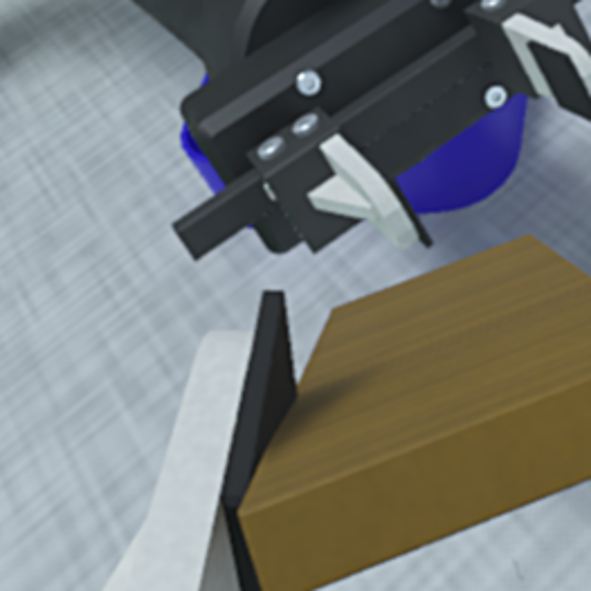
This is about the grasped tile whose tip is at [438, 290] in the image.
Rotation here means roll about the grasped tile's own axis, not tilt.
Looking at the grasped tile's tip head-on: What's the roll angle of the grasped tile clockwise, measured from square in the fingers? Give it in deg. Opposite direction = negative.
20.0
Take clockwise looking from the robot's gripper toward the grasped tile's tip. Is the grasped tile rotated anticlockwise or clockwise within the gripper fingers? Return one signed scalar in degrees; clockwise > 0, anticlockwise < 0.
-20.0
